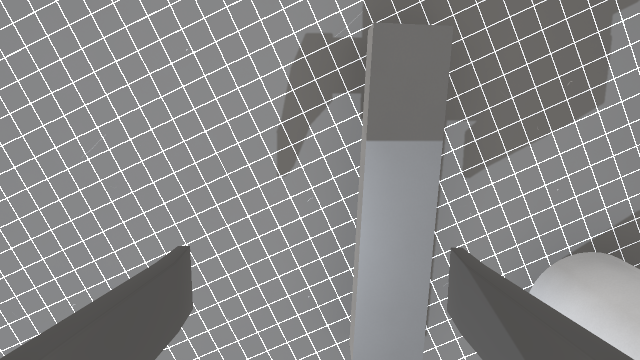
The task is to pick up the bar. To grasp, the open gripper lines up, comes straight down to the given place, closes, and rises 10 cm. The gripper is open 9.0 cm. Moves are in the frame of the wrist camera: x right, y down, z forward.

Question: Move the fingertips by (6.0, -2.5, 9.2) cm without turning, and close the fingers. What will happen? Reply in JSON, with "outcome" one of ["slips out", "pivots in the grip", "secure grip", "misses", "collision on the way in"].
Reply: {"outcome": "secure grip"}
